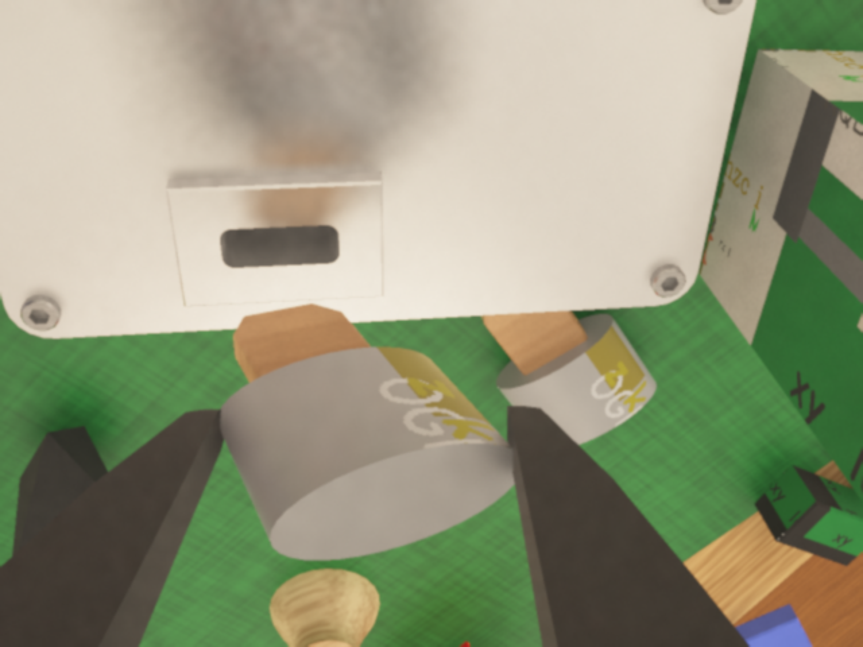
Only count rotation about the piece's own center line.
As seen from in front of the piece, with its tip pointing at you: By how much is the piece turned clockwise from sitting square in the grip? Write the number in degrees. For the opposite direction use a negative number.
-2
